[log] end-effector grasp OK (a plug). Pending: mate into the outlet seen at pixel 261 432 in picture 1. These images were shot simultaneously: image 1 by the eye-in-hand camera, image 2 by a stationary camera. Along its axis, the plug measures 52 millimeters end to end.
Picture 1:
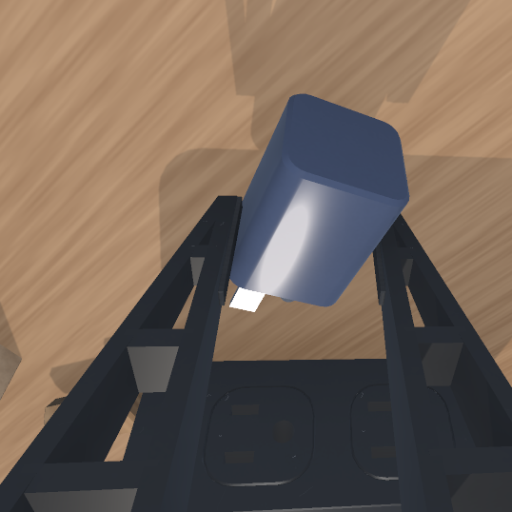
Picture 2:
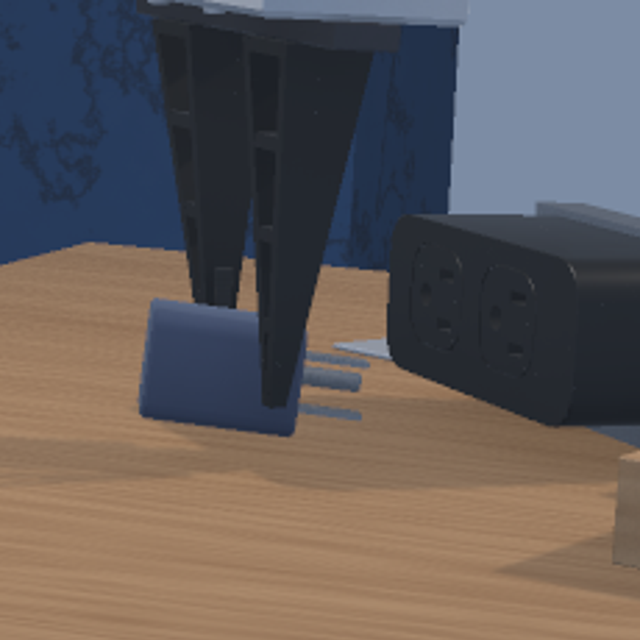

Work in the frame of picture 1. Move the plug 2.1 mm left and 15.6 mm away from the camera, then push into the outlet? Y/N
No. That move goes the wrong way. Swing the plug's back end 19.2 deg left and 8.2 deg away from the camera, pivoting on its tip. Move the plug 2.1 mm left and 15.6 mm toward the camera. Then slide it straight in.
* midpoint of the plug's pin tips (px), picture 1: (264, 290)
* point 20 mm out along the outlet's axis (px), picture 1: (259, 389)
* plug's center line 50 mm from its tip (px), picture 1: (344, 151)
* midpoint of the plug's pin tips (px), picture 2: (362, 386)
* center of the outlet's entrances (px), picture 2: (506, 320)
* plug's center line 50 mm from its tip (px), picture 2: (155, 358)
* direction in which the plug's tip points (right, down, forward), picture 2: [0.97, 0.12, 0.21]
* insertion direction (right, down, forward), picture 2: [0.87, -0.07, 0.50]
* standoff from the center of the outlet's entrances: 38.4 mm
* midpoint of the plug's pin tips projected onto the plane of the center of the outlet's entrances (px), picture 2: (502, 383)
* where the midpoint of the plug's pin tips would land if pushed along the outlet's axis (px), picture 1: (267, 378)
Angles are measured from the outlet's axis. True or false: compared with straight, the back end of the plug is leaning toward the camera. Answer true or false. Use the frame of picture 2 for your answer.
false
